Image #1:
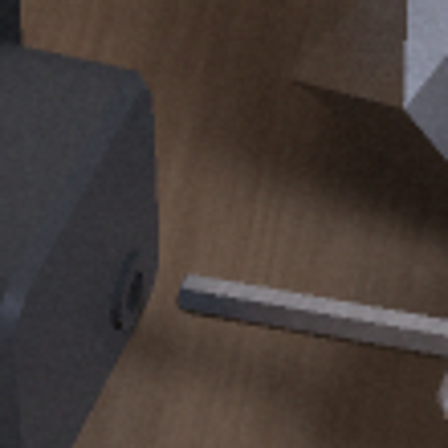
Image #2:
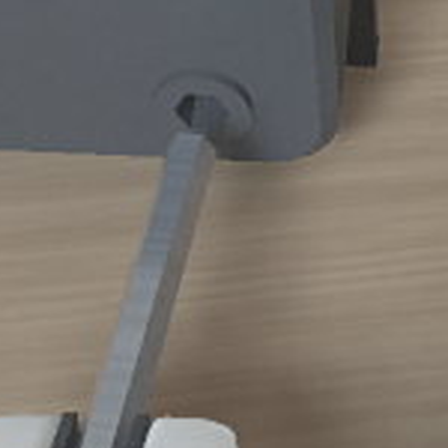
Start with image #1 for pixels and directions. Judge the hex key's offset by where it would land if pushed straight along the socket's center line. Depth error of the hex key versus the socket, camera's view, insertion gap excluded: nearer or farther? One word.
nearer
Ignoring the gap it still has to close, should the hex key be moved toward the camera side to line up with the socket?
No
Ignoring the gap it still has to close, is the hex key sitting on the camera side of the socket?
Yes
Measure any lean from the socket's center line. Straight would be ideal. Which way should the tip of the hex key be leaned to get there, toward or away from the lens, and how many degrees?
Toward the lens, 8°
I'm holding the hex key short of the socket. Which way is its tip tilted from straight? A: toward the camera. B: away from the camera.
B
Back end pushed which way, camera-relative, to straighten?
Away from the camera.
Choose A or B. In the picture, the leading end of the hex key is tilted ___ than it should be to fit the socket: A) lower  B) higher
A
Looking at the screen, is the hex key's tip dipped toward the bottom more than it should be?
Yes
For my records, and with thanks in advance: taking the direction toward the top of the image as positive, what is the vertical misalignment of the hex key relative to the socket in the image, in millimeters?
+1 mm
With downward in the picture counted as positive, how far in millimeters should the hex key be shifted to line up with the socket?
+1 mm
